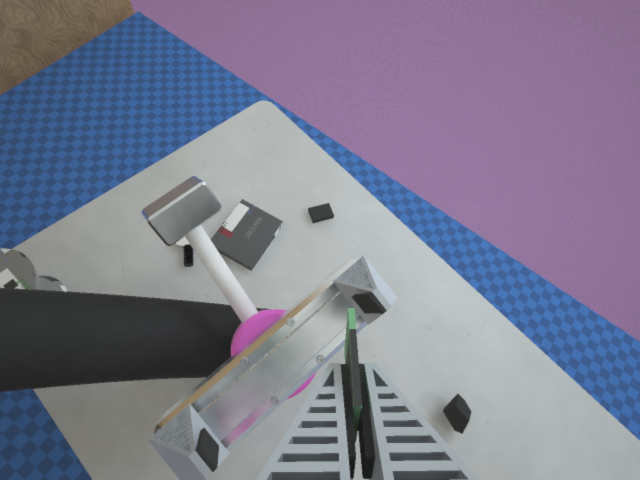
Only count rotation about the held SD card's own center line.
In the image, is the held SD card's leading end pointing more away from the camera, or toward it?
Away
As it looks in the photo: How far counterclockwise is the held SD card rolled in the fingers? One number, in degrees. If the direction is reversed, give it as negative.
-0.2
